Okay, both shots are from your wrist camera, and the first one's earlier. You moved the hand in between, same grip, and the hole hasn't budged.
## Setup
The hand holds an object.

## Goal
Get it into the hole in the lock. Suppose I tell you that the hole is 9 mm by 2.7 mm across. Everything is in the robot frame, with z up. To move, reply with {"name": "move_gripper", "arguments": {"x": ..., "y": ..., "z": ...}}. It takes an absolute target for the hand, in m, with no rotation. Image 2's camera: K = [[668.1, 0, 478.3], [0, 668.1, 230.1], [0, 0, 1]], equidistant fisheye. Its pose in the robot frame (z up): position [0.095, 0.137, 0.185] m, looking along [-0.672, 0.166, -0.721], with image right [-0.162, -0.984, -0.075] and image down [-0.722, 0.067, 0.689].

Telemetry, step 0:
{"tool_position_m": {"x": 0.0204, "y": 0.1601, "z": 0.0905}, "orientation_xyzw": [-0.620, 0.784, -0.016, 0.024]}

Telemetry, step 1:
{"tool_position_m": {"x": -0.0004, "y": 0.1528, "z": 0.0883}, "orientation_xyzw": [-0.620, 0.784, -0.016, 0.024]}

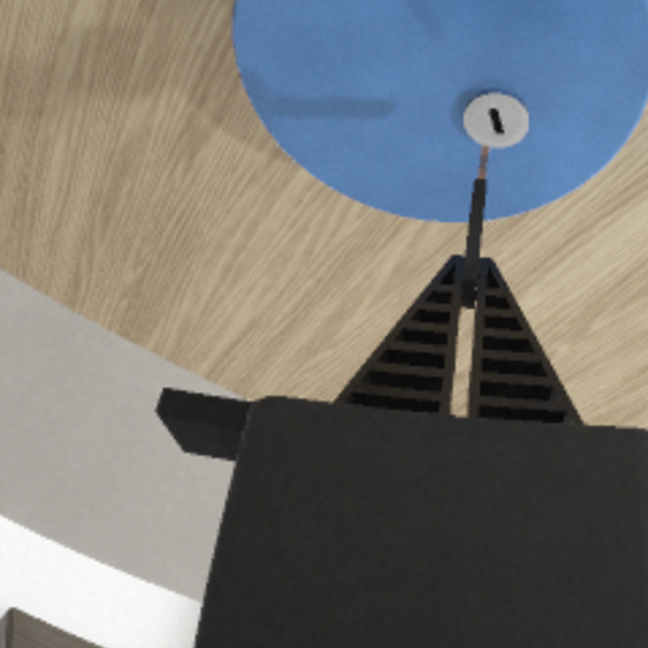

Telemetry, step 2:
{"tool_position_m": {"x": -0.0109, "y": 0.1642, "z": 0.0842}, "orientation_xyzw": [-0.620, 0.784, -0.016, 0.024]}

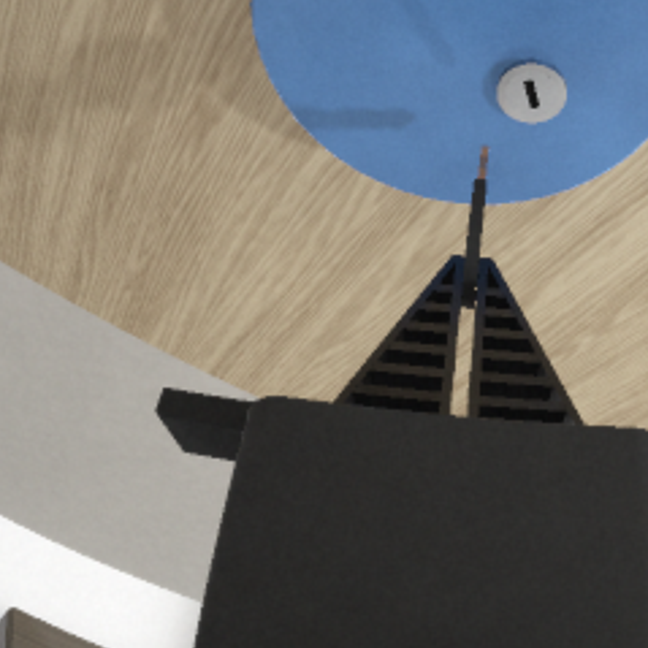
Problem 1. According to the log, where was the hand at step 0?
{"x": 0.0204, "y": 0.1601, "z": 0.0905}
